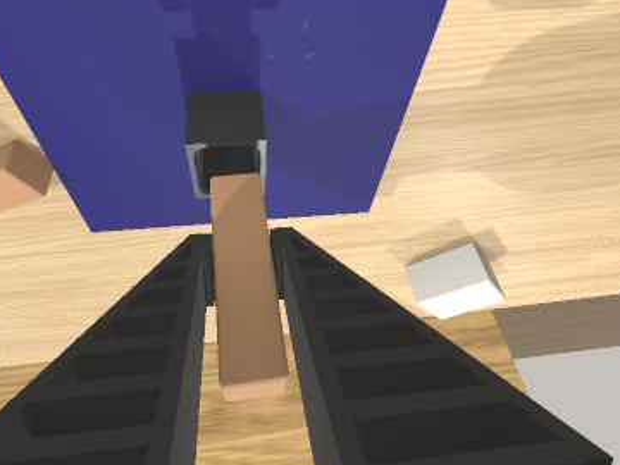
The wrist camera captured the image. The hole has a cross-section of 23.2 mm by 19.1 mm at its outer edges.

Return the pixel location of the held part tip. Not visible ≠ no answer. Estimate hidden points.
(236, 191)

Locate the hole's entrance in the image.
(228, 171)

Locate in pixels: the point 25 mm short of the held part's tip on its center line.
(243, 266)

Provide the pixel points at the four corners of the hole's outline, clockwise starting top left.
(194, 150), (257, 146), (257, 190), (202, 194)

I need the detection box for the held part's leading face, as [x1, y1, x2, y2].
[211, 172, 258, 209]

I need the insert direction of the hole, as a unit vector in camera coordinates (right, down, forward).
[-0.11, -0.75, 0.66]

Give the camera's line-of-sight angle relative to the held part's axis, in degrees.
55.5

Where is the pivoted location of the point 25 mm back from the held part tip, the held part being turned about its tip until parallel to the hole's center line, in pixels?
(239, 266)

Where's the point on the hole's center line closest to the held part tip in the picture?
(229, 192)

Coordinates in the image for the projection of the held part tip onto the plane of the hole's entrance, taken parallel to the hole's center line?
(235, 171)

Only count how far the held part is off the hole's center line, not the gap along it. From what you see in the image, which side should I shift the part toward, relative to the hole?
The left

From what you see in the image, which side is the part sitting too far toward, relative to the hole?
The right

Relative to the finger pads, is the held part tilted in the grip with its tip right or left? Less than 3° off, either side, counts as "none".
none

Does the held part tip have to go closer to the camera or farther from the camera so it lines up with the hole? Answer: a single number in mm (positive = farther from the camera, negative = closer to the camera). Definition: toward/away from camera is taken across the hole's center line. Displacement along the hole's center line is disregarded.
0.0

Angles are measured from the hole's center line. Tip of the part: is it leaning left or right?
Left.

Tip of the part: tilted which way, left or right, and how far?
2.1° to the left

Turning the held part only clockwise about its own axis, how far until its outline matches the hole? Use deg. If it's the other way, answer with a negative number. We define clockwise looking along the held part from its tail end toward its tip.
0.0

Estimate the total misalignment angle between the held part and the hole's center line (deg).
2.3
